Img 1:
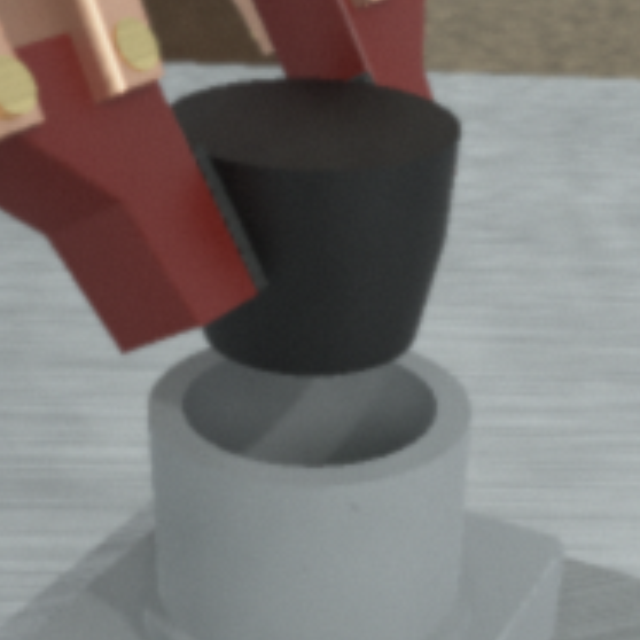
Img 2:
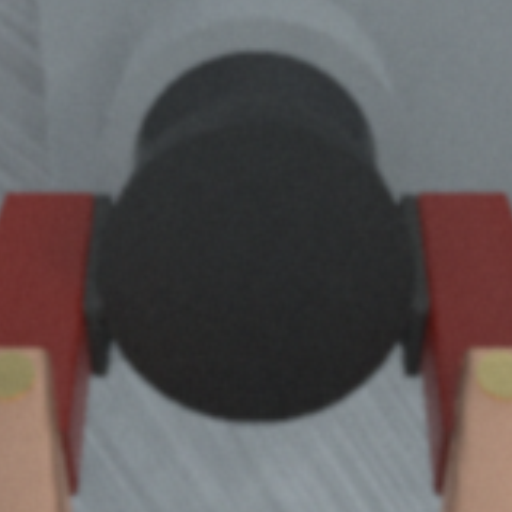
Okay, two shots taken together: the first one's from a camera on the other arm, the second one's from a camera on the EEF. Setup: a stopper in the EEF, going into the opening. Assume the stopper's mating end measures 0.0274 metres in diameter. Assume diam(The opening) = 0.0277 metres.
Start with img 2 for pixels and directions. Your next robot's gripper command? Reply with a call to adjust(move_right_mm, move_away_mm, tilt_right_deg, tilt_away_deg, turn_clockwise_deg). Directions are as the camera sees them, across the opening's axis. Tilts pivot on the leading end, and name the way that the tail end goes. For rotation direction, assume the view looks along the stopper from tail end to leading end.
adjust(-0.1, 0.0, 0, 0, 0)
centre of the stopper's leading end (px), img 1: (310, 327)
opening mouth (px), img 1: (310, 401)
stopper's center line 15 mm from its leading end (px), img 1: (311, 190)
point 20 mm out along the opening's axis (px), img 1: (312, 227)
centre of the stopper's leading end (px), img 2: (256, 196)
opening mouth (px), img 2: (255, 170)
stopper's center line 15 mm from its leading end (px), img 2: (256, 249)
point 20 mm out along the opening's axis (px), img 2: (254, 233)
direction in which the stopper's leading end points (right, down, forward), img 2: [0.00, -0.22, 0.98]
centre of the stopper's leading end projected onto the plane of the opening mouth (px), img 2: (256, 170)
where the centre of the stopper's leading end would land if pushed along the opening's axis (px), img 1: (309, 402)

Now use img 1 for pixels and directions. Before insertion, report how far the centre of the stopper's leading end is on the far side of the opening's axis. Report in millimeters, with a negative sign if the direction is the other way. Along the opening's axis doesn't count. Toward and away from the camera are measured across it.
0
